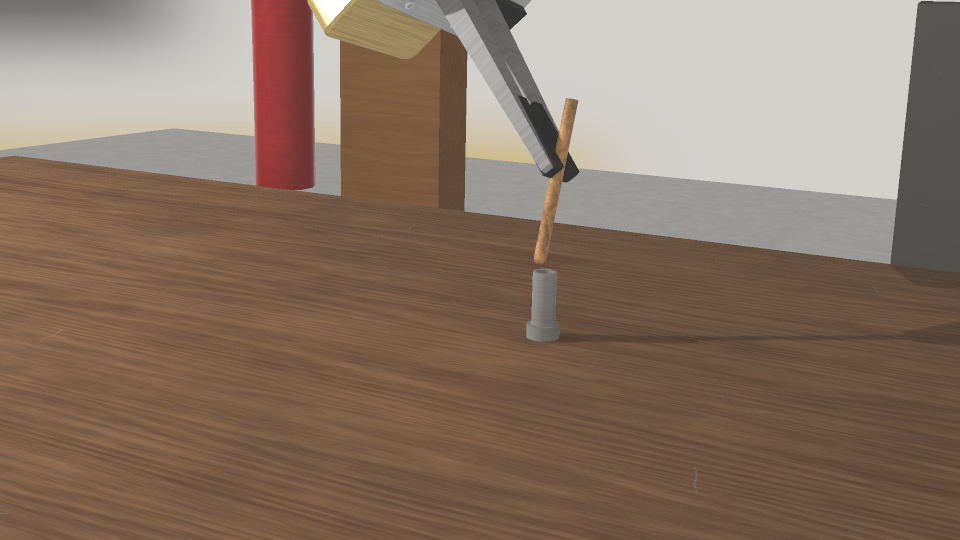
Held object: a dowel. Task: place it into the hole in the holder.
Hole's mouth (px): (544, 271)
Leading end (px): (538, 264)
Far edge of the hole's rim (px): (545, 269)
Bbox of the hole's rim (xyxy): [536, 269, 553, 273]
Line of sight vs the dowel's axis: 90°
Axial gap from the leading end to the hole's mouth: 2.7 mm
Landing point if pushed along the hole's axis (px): (538, 270)
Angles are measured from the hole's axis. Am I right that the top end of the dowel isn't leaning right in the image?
No
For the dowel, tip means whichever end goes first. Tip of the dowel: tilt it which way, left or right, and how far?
9° to the right
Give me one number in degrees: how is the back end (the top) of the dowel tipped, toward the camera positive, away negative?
-13°
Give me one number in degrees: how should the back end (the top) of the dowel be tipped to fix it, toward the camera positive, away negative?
+13°
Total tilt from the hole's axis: 16°
